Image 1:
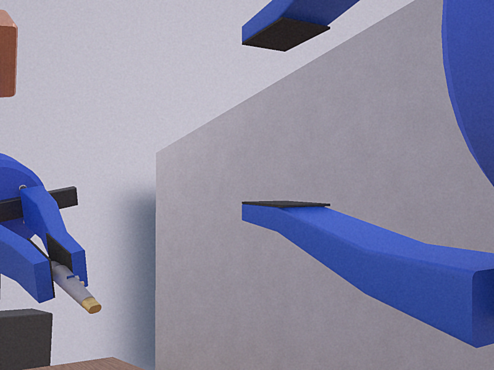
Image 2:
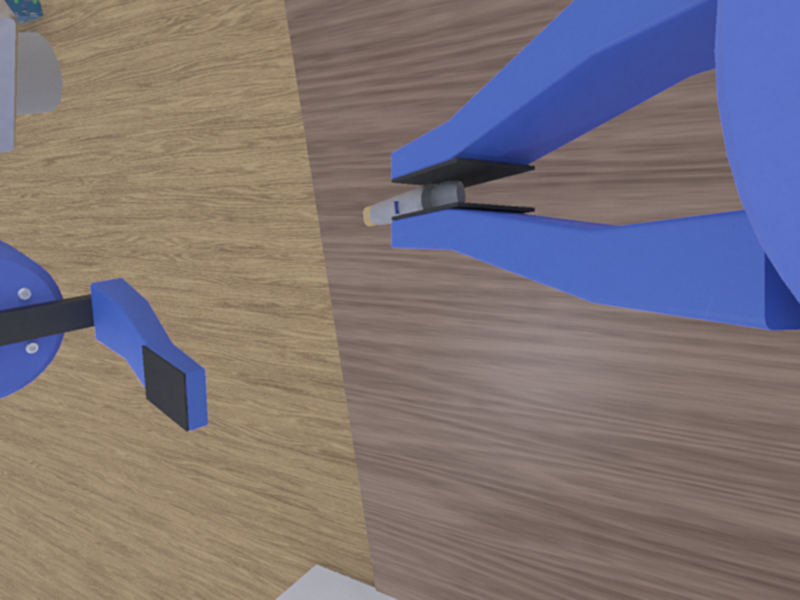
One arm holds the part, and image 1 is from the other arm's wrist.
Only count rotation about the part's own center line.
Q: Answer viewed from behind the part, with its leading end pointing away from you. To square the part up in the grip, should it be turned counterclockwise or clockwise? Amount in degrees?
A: clockwise, 6°
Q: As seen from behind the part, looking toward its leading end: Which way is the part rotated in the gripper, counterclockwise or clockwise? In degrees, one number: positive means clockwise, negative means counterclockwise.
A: -6
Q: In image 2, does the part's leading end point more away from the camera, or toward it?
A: away
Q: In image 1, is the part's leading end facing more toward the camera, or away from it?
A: toward
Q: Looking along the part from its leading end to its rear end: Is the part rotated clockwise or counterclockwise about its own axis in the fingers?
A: clockwise
